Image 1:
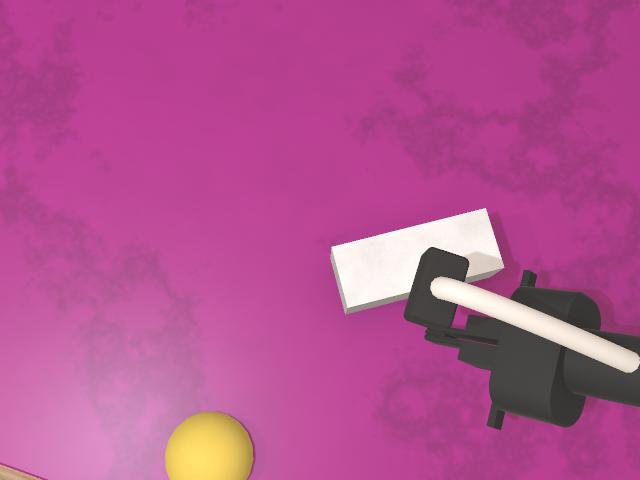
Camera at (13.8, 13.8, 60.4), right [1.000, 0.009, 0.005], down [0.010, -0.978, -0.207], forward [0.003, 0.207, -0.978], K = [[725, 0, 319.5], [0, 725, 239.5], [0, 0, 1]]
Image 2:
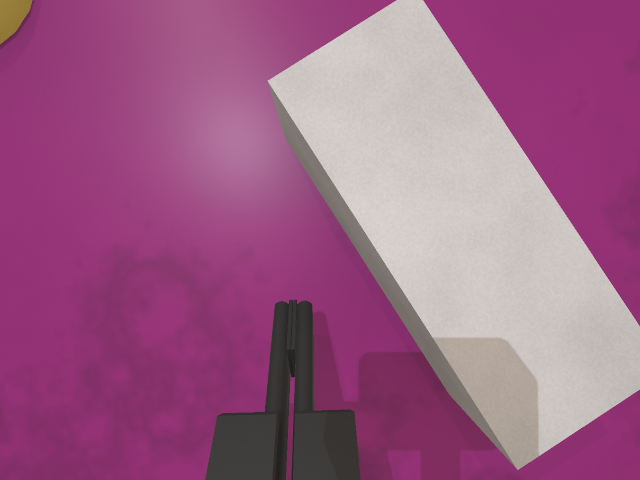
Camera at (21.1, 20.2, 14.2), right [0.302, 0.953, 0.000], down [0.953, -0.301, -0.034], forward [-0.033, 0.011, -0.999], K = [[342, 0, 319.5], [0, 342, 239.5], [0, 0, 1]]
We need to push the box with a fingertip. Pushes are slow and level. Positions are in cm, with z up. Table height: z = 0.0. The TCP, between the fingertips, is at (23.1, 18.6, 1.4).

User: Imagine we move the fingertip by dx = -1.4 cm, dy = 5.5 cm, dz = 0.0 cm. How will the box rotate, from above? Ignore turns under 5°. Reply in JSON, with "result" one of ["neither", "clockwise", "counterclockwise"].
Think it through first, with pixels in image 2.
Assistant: The push goes from (294, 315) to (422, 234).
In image 2, it goes mostly right.
The center of mass is at (435, 229). Projected to the push's height, it's at (426, 231).
The push's line passes through the center of mass.
Pushing right, through the center of mass, slides it with almost no turn.
Answer: {"result": "neither"}

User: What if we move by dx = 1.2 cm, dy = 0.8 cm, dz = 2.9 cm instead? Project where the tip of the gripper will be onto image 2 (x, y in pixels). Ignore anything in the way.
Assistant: (326, 365)

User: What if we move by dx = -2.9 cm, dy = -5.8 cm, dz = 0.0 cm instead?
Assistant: (124, 286)

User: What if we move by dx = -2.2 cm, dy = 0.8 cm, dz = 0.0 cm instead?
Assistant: (297, 253)

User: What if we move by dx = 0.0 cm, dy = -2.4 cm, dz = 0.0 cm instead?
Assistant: (234, 334)

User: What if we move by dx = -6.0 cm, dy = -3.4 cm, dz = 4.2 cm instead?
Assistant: (86, 158)

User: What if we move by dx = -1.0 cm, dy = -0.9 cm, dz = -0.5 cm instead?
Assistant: (266, 295)
